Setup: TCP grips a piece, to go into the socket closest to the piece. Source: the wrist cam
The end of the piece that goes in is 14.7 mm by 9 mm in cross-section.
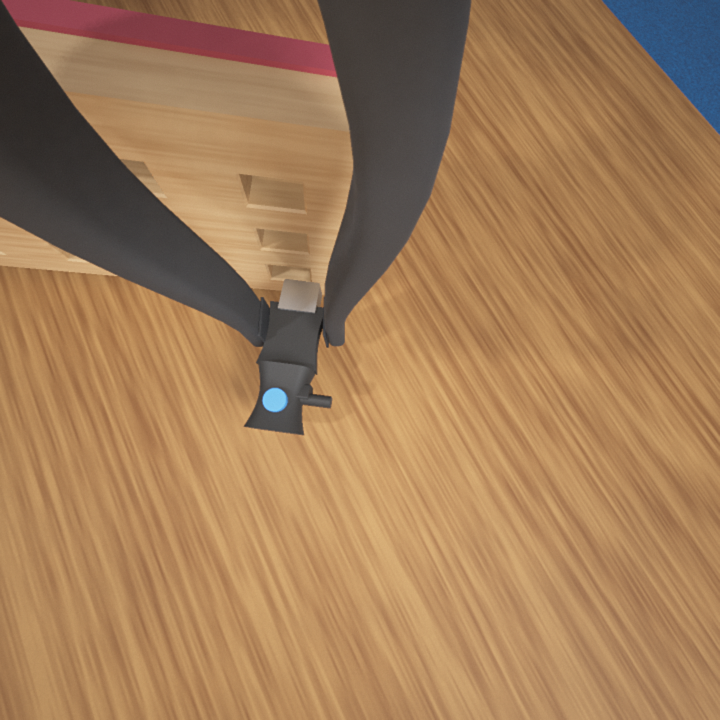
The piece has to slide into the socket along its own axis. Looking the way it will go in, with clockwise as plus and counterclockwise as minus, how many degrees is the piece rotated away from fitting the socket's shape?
-6°

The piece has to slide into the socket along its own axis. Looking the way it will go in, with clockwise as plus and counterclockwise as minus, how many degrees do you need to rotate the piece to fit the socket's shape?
+6°

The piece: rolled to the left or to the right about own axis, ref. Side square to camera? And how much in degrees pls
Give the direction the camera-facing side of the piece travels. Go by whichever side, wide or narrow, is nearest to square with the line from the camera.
Left, 14°

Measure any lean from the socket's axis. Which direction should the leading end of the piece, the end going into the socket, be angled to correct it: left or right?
left

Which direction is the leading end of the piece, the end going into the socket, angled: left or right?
right

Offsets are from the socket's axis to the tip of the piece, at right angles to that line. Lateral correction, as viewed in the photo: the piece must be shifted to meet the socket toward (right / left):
Left

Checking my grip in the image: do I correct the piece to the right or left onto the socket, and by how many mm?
Left, 6 mm
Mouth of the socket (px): (289, 274)
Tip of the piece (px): (304, 286)
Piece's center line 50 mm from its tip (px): (280, 404)
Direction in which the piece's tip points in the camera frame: [0.13, -0.95, 0.27]
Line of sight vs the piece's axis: 63°
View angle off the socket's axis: 61°
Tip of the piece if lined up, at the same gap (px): (288, 284)
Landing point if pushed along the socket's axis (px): (305, 275)
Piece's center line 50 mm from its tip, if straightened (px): (292, 406)
